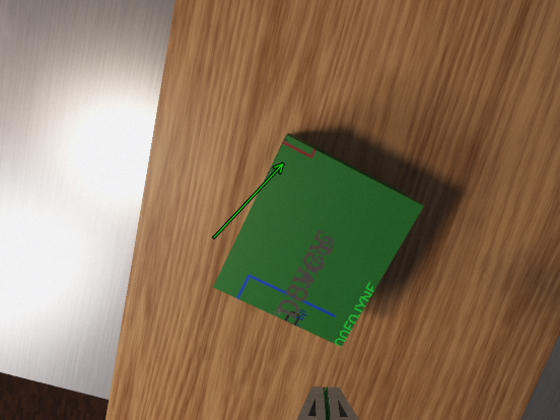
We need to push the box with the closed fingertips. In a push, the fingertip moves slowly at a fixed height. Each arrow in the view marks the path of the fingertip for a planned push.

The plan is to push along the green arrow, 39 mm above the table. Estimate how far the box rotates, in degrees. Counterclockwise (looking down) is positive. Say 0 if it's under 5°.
-11
